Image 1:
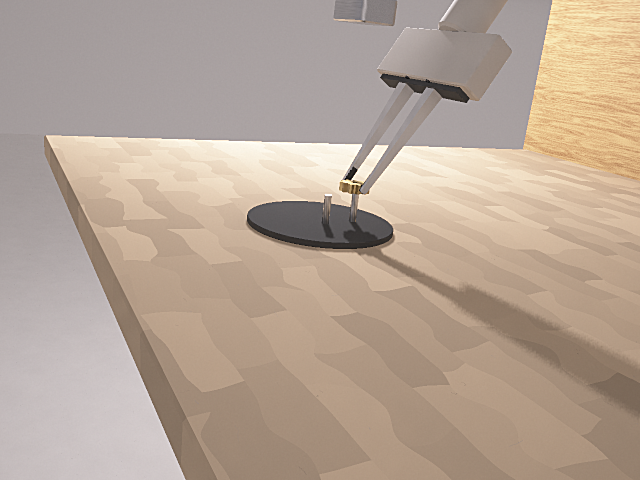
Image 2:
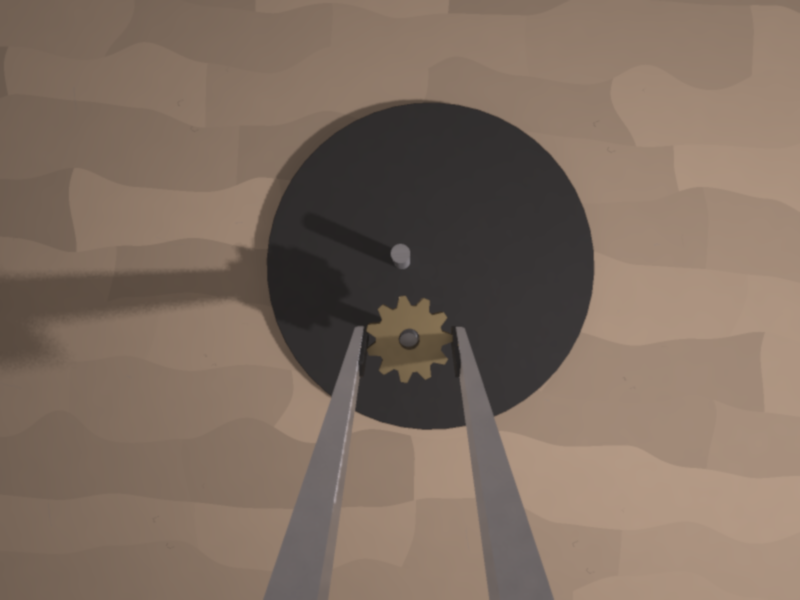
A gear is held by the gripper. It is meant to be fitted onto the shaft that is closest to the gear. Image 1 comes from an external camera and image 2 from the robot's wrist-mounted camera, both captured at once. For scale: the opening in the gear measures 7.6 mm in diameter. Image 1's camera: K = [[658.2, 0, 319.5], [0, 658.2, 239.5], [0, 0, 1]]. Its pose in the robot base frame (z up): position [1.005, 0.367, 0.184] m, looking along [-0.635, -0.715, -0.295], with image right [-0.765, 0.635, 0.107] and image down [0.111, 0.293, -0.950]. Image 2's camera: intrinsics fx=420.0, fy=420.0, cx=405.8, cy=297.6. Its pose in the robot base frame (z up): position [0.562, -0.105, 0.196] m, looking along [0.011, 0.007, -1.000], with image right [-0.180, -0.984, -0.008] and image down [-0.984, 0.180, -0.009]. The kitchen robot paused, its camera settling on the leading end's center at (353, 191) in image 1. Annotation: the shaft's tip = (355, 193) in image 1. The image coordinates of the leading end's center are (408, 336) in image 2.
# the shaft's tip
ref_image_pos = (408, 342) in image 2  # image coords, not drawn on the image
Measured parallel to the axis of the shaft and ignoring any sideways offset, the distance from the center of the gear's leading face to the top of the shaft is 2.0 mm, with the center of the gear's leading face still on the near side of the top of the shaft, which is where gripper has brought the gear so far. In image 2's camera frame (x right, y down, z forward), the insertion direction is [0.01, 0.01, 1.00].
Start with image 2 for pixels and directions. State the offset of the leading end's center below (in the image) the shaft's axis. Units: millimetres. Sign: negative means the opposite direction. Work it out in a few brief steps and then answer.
Leading end at (408, 336), shaft at (408, 342)
Gap along the axis ≈ 2.0 mm
Pushed straight on, it lands at (408, 336)
Its miss has a component of 6.7 px up in the image
Scale that way ≈ 2.62 px/mm
Offset = 6.7 / 2.62 = 2.6 mm
Answer: -2.6

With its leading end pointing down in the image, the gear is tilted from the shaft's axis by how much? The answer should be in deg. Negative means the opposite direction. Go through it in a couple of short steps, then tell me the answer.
Leading end at (408, 336)
10 mm back along its center line: (409, 339)
If it were straight, that would be at (408, 338)
The difference has a component of 0.7 px down in the image
At about 2.83 px/mm, that's 0.7 / 2.83 = 0.2 mm
Its back end leans asin(0.2 / 10) = 1° that way, so its leading end points up in the image
Answer: -1

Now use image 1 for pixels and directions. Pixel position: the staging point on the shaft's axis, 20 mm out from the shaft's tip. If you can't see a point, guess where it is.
(358, 174)

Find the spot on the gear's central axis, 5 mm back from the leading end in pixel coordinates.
(354, 186)

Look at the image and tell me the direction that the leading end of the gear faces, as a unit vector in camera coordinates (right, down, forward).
[-0.11, 0.96, 0.25]

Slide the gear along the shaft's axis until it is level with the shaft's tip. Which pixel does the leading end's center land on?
(353, 193)
